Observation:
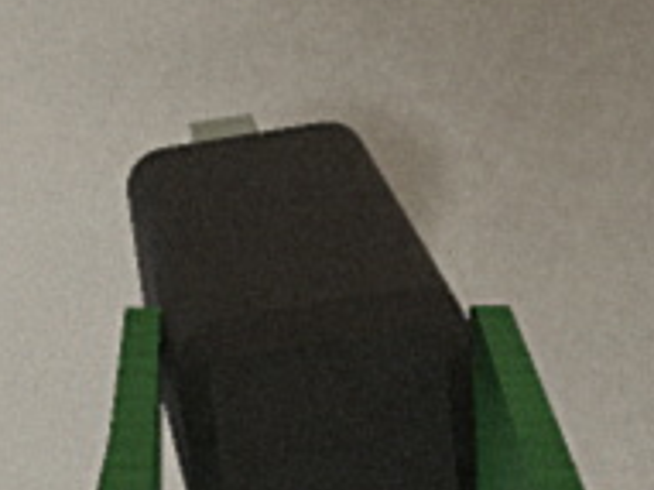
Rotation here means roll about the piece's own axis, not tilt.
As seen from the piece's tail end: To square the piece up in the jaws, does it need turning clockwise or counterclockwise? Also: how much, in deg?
Clockwise, 6.9°
